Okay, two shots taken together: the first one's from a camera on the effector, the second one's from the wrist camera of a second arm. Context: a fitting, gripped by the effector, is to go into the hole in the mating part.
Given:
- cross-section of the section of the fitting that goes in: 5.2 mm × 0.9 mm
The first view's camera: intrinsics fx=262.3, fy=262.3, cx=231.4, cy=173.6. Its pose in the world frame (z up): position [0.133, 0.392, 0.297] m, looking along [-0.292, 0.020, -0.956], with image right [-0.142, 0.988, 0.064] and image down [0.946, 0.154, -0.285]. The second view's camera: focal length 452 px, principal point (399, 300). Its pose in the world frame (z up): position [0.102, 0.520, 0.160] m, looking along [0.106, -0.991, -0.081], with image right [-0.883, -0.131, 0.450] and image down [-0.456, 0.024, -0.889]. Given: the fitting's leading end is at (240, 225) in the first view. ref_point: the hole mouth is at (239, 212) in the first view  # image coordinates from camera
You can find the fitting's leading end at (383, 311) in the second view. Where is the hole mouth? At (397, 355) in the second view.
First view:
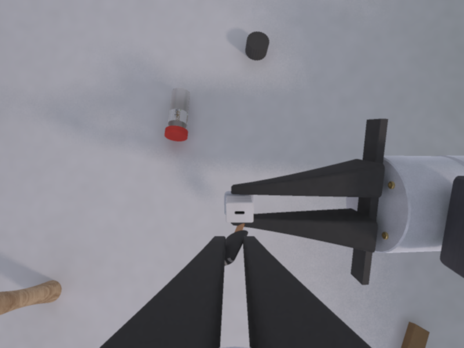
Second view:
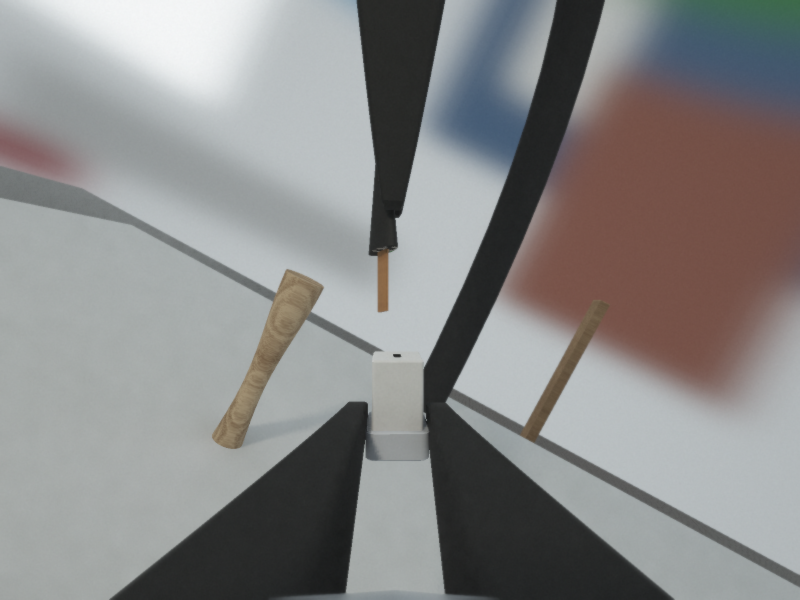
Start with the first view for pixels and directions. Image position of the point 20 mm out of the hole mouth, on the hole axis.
(240, 224)
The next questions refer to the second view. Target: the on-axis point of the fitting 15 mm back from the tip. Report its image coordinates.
(382, 255)
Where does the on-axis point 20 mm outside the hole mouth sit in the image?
(397, 278)
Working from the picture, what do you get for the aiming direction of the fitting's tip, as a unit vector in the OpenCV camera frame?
[0.01, 0.99, -0.13]
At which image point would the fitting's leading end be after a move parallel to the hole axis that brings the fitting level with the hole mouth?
(382, 355)
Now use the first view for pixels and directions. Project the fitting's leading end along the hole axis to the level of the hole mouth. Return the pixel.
(240, 218)
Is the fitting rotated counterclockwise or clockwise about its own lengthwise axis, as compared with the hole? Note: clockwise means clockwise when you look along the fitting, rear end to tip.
counterclockwise
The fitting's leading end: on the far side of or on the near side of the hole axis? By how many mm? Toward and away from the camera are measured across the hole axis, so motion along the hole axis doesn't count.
far side, 3.8 mm
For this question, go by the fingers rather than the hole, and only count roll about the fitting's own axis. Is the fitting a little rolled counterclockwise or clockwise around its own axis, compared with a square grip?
counterclockwise
